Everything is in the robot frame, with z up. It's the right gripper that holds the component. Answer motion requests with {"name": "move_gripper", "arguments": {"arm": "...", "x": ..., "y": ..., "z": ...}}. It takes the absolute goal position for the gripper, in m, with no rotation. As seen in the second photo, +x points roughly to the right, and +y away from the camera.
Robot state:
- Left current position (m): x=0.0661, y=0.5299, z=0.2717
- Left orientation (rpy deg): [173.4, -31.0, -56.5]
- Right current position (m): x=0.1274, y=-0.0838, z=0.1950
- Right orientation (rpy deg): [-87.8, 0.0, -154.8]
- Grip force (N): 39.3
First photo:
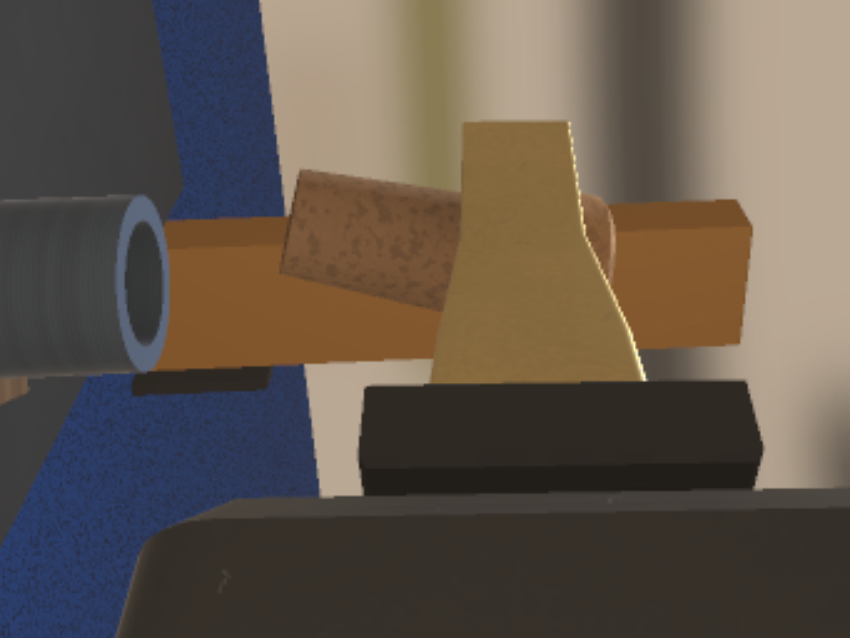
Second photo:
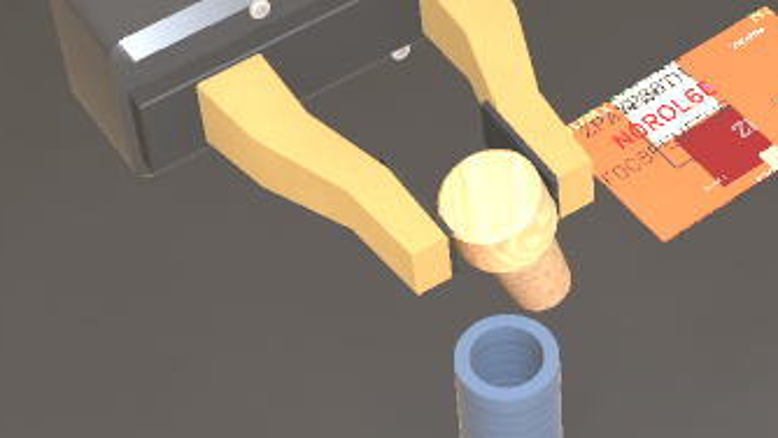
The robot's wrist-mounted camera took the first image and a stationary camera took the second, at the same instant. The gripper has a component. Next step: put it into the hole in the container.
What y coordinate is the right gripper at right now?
-0.0838

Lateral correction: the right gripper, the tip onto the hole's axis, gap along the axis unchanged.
{"name": "move_gripper", "arguments": {"arm": "right", "x": 0.1183, "y": -0.0878, "z": 0.1950}}

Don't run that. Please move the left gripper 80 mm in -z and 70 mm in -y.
{"name": "move_gripper", "arguments": {"arm": "left", "x": 0.0661, "y": 0.4599, "z": 0.1917}}
